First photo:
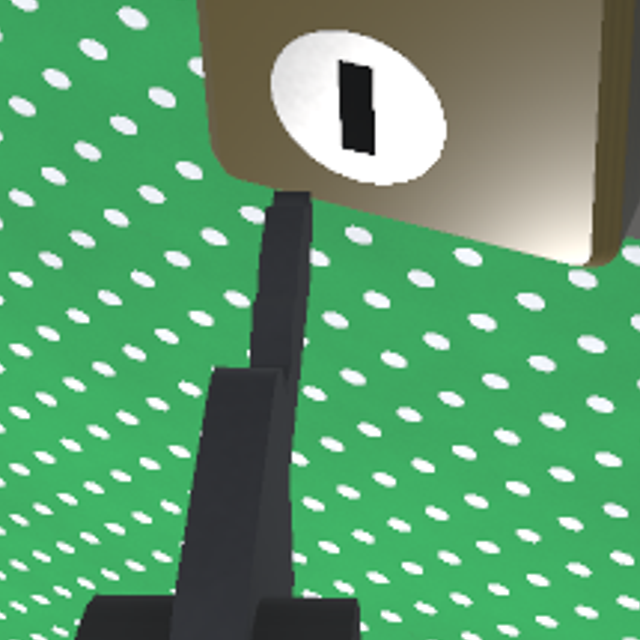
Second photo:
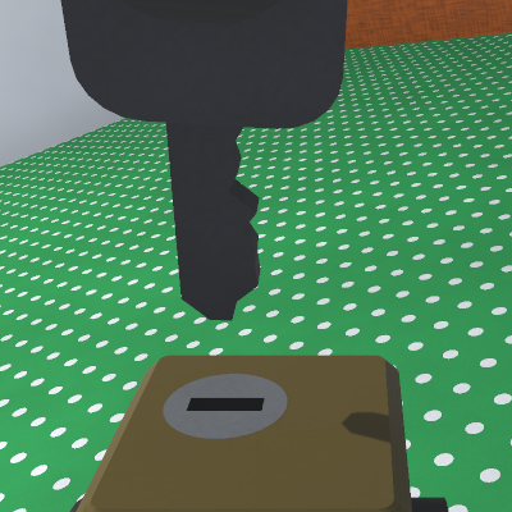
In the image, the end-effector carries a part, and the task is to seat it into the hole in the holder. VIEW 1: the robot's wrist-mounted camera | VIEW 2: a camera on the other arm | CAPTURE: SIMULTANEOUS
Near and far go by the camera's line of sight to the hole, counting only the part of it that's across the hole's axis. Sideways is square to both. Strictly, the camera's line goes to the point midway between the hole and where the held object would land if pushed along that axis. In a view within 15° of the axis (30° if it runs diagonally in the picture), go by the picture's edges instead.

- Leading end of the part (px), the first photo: [293, 204]
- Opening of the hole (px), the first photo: [357, 108]
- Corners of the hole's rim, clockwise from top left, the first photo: [337, 58], [373, 67], [376, 156], [341, 148]
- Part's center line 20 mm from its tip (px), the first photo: [268, 403]
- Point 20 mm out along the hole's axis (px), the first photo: [245, 281]
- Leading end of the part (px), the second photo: [222, 312]
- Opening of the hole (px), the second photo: [226, 404]
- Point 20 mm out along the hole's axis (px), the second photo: [218, 244]
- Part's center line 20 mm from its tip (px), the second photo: [215, 167]
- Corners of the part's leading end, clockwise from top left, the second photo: [213, 303], [235, 304], [232, 320], [209, 319]
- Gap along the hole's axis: 11.9 mm
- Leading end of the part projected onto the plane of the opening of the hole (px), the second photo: [227, 404]
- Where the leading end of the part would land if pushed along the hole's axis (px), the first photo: [356, 107]

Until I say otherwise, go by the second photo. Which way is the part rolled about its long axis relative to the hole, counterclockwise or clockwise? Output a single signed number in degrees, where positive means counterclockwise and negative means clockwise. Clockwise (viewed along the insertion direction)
0

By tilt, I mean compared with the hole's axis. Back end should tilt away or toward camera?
away

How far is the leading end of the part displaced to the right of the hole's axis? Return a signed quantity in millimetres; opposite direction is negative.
0.1

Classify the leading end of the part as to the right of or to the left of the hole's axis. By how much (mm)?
0.1 mm right
